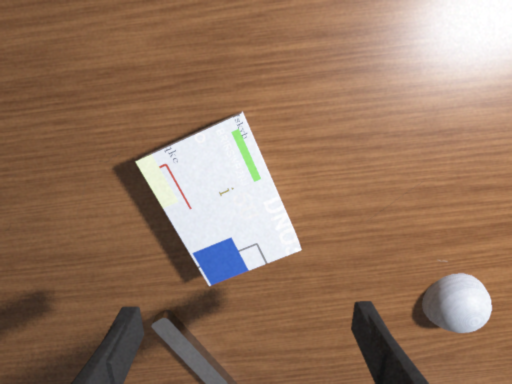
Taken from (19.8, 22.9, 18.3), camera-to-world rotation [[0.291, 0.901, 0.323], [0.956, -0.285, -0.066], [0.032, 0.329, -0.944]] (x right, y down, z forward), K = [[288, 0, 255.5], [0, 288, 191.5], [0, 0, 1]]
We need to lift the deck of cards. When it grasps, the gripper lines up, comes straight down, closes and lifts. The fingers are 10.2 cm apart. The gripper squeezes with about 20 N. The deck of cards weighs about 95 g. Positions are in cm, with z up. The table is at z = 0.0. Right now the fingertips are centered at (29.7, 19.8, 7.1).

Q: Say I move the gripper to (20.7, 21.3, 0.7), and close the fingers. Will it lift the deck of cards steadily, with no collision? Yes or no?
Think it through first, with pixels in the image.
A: Open fingertips: (138, 115) and (311, 115)
Their height above the table: 0.7 cm
Way in: clear.
The fingers overlap it by 1.2 cm from their tips.
They meet a corner or a slope.
That's too steep for friction to hold.
Answer: No
